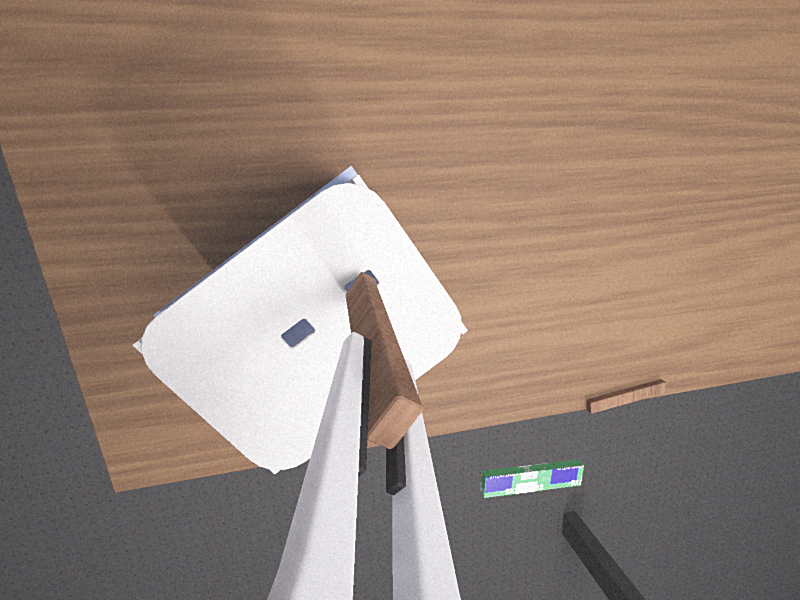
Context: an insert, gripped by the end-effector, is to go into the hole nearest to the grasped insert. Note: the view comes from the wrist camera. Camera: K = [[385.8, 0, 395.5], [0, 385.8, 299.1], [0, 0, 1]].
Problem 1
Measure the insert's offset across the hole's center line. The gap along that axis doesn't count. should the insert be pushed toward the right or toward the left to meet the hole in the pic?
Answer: toward the right
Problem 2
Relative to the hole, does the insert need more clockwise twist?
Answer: Yes.
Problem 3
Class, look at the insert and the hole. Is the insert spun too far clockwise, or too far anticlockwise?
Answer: anticlockwise
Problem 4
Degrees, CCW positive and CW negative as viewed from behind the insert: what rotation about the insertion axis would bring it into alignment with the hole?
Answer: -20.6°
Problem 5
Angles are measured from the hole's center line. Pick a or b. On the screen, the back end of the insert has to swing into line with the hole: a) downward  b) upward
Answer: b
